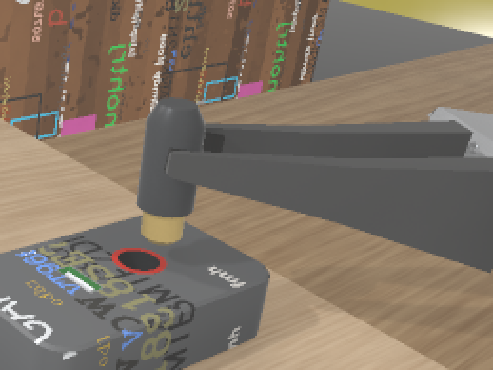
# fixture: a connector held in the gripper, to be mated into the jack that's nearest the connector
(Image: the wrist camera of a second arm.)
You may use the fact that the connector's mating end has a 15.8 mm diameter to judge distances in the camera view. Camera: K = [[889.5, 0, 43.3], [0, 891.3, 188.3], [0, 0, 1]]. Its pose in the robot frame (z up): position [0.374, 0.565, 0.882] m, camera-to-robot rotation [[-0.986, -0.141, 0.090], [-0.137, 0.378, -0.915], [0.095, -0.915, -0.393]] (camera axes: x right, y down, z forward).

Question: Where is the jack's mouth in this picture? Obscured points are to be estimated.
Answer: (139, 260)
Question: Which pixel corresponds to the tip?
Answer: (160, 238)
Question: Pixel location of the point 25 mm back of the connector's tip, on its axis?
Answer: (168, 178)
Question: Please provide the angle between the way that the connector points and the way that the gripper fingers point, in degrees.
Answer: 96.3
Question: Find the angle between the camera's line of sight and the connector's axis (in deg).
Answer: 64.3
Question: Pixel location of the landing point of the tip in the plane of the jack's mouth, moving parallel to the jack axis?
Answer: (156, 261)
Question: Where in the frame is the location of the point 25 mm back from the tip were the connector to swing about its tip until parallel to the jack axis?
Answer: (170, 178)
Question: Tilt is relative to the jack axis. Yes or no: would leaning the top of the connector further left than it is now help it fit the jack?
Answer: no
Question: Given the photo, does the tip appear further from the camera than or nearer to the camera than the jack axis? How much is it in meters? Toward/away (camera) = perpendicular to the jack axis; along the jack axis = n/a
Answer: 0.0020 m further
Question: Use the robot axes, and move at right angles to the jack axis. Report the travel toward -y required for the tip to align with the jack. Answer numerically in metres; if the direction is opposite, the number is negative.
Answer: -0.0017
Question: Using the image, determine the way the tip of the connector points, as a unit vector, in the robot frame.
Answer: [-0.03, -0.01, -1.00]
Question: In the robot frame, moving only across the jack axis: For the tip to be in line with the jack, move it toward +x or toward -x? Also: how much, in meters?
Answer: 0.0069 m +x
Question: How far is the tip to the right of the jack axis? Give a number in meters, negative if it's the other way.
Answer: 0.0068
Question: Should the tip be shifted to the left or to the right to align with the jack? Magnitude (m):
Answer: 0.0068 m left
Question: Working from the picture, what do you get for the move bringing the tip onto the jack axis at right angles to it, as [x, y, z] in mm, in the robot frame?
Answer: [6.9, 1.7, 0.0]
